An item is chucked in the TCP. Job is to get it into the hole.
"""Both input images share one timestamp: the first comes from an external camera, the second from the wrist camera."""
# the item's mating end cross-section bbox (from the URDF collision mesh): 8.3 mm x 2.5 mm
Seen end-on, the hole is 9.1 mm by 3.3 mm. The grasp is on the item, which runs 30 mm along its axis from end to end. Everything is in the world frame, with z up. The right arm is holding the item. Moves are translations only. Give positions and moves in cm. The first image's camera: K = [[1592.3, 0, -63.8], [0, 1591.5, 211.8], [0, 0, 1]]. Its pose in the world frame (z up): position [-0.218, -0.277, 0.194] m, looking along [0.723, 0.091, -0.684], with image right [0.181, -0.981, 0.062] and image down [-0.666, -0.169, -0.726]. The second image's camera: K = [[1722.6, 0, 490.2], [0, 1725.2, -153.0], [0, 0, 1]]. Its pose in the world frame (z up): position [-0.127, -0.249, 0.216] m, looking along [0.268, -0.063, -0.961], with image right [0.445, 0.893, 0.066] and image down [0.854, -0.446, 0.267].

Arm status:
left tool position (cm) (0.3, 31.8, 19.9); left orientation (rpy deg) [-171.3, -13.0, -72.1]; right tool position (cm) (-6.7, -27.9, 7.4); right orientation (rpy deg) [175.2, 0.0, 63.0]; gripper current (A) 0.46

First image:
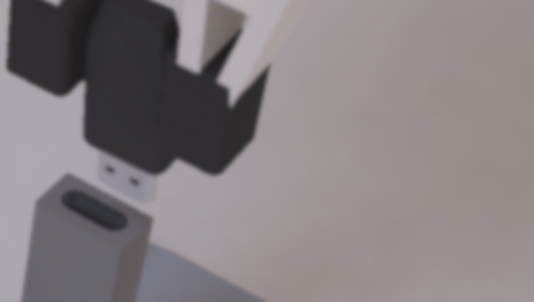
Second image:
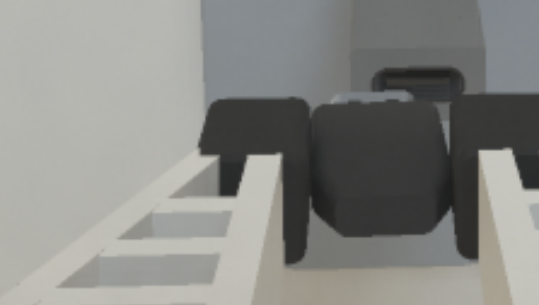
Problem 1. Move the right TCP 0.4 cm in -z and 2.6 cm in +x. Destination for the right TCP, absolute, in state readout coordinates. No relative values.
(-4.1, -27.9, 7.0)
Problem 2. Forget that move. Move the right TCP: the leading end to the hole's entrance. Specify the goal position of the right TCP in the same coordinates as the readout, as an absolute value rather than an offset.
(-6.3, -27.6, 6.6)
